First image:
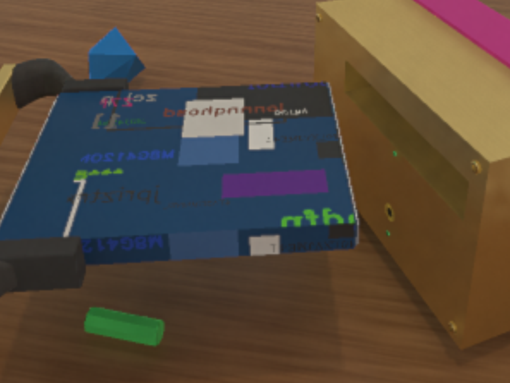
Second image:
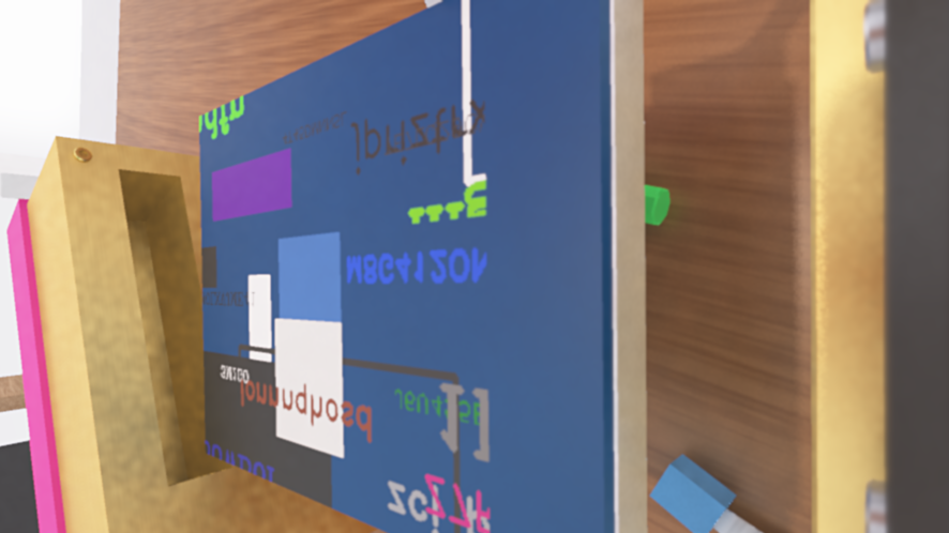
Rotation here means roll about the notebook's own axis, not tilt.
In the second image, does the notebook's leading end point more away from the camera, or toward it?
Away
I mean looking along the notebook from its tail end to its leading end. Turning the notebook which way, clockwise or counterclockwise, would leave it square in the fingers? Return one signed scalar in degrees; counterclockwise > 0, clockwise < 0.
0
